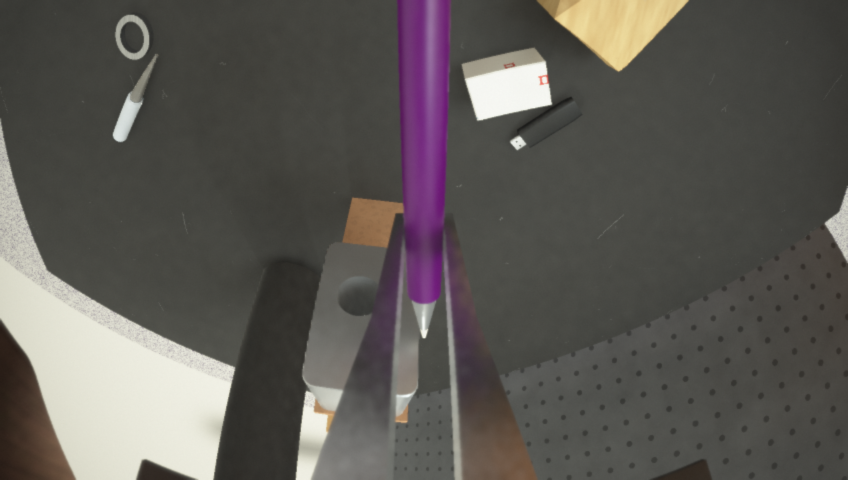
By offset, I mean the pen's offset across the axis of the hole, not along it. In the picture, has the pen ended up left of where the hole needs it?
No
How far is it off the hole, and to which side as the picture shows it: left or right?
26 mm to the right
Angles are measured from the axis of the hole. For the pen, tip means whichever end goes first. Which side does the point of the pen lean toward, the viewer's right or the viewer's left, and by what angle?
The viewer's right, 10°
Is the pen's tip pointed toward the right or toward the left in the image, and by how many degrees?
Toward the right, 10°
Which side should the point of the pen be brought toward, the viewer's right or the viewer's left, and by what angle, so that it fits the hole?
The viewer's left, 10°
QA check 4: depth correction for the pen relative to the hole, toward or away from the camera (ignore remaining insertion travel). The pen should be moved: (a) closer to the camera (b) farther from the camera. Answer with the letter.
b
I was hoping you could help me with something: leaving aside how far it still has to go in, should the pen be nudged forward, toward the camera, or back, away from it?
back
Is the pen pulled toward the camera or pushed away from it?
pulled
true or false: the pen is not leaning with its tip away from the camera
true
